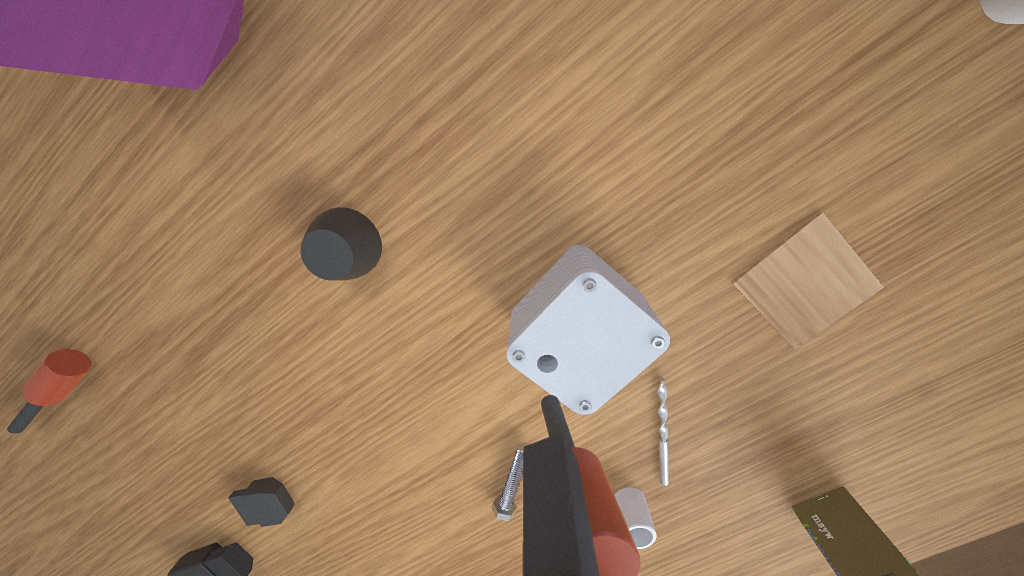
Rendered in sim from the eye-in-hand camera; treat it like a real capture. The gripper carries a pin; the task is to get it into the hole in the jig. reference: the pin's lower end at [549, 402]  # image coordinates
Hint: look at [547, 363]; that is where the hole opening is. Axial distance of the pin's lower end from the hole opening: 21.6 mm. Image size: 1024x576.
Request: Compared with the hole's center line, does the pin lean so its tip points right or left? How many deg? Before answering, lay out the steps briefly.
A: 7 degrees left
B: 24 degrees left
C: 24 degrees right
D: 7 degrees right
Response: Tip at [549, 402]
50 mm back along its center line: [581, 507]
If it were straight, that would be at [558, 532]
The difference has a component of 24.4 px right
At about 4.15 px/mm, that's 24.4 / 4.15 = 5.9 mm
Its back end leans asin(5.9 / 50) = 7° that way, so its tip points left
Answer: A
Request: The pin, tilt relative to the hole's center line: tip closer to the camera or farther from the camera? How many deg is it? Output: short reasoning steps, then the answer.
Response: Tip at [549, 402]
50 mm back along its center line: [581, 507]
If it were straight, that would be at [558, 532]
The difference has a component of 20.9 px closer to the camera
At about 2.97 px/mm, that's 20.9 / 2.97 = 7.0 mm
Its back end leans asin(7.0 / 50) = 8° that way, so its tip points farther from the camera
Answer: 8 degrees farther
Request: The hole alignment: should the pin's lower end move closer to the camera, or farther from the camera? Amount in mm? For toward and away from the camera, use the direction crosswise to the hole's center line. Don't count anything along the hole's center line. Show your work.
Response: Tip at [549, 402], hole at [547, 363]
Gap along the axis ≈ 21.6 mm
Pushed straight in, it lands at [547, 369]
Its miss has a component of 5.4 px farther from the camera
Scale that way ≈ 2.11 px/mm
Offset = 5.4 / 2.11 = 2.6 mm
Answer: 2.6 mm closer
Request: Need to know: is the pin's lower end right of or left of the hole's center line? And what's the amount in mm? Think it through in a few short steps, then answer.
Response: Tip at [549, 402], hole at [547, 363]
Gap along the axis ≈ 21.6 mm
Pushed straight in, it lands at [547, 369]
Its miss has a component of 0.0 px right
Scale that way ≈ 2.46 px/mm
Offset = 0.0 / 2.46 = 0.0 mm
Answer: 0.0 mm
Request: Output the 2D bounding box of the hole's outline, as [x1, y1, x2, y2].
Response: [536, 354, 558, 372]
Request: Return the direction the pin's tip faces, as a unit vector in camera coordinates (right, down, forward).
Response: [-0.06, -0.22, 0.97]
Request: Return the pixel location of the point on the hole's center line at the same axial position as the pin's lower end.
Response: [549, 397]
